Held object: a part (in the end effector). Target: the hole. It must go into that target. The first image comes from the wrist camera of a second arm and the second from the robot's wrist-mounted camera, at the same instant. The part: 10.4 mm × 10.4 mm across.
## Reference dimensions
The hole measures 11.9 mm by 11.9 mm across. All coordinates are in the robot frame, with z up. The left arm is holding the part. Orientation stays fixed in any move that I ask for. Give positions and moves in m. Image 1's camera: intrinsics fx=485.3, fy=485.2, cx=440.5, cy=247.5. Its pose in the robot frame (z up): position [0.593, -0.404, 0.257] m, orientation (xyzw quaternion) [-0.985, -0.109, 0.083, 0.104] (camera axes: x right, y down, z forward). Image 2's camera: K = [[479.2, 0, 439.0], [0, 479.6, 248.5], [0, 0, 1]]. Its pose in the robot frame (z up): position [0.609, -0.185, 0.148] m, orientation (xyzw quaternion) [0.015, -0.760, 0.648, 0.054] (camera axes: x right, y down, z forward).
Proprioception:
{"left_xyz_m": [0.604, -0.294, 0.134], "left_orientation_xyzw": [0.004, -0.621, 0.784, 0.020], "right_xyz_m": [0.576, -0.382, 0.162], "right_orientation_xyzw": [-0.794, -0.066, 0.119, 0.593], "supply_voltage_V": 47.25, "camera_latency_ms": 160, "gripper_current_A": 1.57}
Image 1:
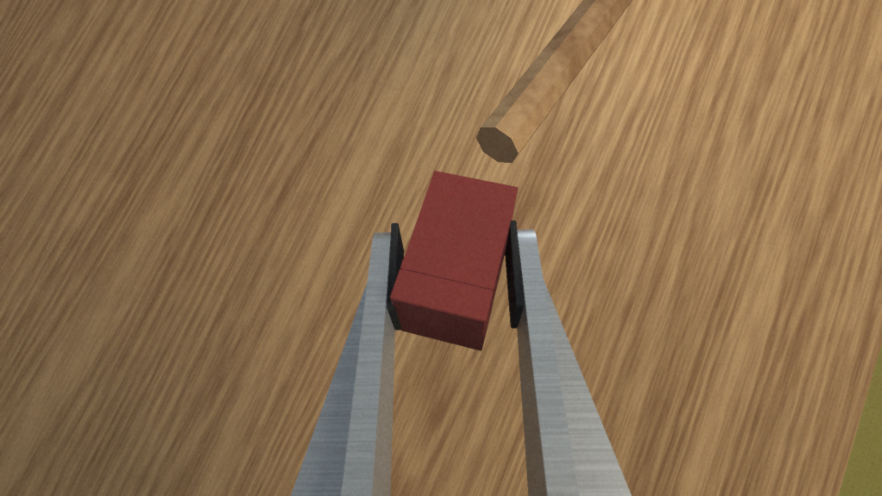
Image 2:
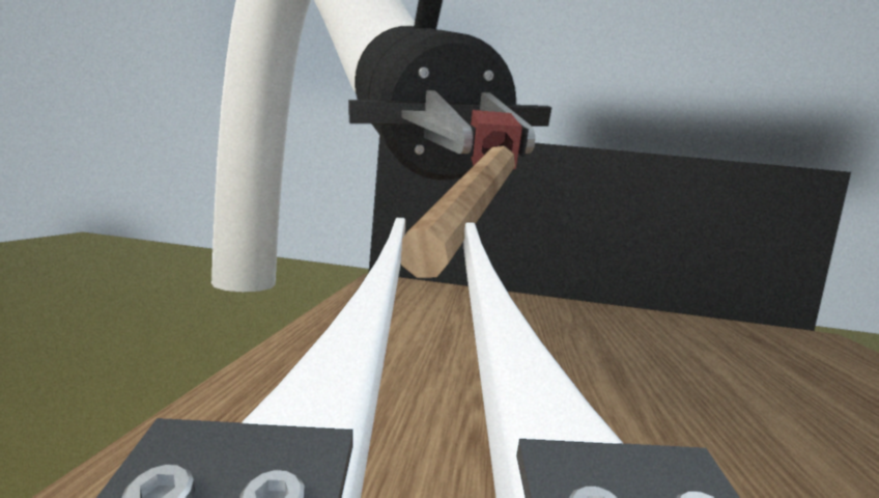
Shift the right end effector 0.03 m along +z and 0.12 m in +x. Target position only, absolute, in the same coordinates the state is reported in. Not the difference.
[0.696, -0.382, 0.192]
